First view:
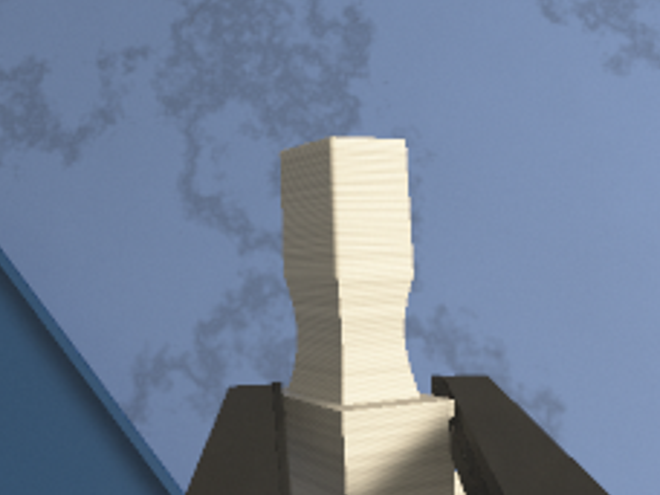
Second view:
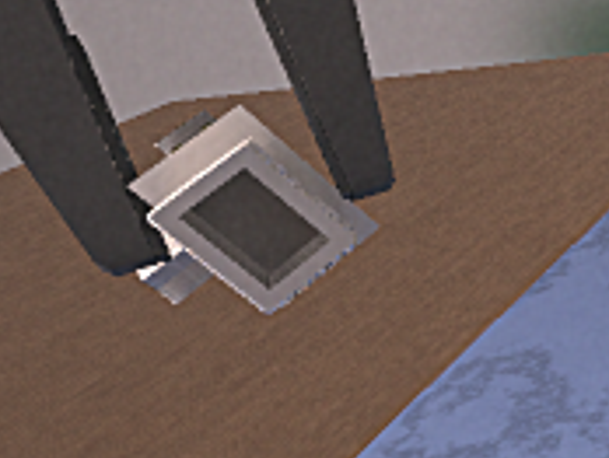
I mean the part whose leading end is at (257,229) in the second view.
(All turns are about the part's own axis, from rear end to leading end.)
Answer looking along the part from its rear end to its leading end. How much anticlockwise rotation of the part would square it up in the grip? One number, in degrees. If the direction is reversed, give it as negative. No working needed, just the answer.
+23.7

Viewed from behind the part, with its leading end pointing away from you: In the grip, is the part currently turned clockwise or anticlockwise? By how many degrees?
23.7° clockwise
